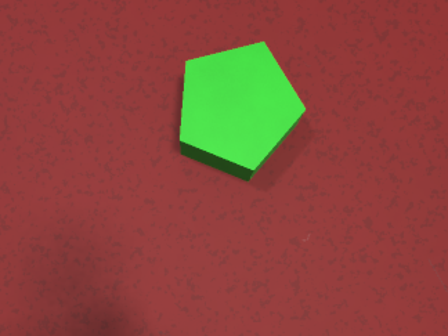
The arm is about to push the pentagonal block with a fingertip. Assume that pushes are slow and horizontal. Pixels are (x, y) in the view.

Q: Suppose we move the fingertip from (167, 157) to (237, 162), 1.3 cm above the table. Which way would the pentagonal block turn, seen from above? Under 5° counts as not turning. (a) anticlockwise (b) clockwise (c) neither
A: a
